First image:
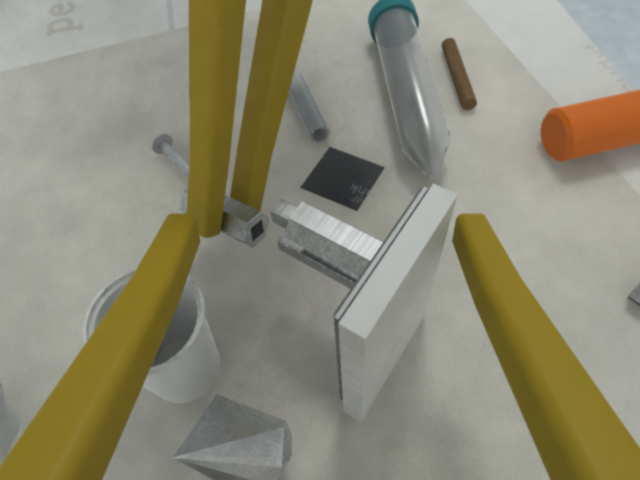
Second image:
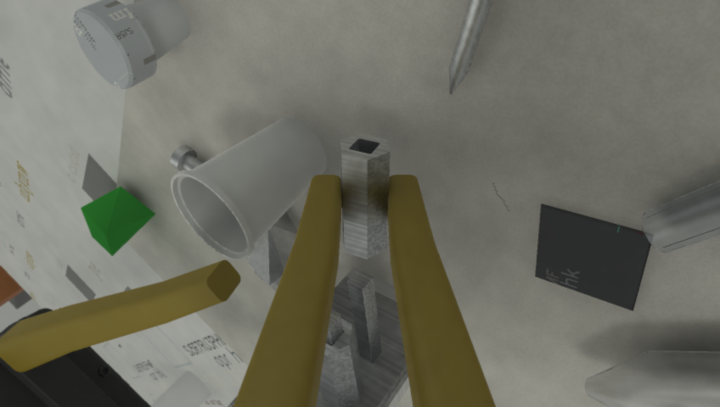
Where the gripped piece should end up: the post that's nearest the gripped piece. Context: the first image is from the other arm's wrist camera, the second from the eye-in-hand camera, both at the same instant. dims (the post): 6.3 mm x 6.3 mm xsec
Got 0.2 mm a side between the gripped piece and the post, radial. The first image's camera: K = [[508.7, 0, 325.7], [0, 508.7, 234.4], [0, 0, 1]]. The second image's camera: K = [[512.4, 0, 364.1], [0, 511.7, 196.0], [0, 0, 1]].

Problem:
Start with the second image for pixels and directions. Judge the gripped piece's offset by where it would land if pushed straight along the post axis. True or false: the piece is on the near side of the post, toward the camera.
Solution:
False
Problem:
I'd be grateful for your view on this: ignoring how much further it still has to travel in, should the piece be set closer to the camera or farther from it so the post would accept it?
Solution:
closer
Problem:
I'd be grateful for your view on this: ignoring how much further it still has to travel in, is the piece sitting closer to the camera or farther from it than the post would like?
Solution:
farther
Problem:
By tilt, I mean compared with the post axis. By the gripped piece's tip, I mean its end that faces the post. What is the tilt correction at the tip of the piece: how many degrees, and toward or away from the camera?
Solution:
5° away from the camera
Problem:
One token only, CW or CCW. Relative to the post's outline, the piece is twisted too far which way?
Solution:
CCW
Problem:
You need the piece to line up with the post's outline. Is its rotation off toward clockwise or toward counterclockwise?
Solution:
It's off toward counterclockwise.
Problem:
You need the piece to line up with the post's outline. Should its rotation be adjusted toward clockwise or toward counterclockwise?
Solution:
It should be adjusted toward clockwise.
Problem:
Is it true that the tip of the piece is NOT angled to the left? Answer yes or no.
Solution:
no
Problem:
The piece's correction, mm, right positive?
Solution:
-2.8 mm
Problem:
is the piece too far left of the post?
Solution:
no
